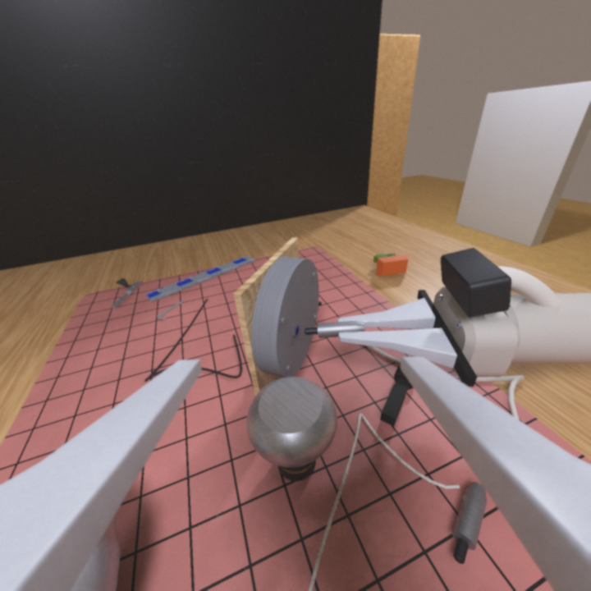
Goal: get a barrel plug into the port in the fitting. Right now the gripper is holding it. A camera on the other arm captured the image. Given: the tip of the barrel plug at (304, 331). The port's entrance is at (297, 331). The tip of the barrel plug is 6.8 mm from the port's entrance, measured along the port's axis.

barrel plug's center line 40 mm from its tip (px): (355, 328)

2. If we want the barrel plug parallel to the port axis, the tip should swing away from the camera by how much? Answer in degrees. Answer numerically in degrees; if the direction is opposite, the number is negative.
+6

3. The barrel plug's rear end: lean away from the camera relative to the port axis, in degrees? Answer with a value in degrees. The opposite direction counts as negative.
+6
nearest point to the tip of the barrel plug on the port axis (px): (305, 332)

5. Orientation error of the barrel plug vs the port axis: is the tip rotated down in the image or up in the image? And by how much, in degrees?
down, 15°

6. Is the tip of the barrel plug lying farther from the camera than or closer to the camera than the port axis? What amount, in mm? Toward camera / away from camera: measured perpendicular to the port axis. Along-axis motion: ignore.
Can't tell exactly from this view: probably between 6 mm closer and 6 mm farther. I'd look again from closer, or from another side.
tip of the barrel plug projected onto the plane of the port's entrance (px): (297, 330)
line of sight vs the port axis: 72°
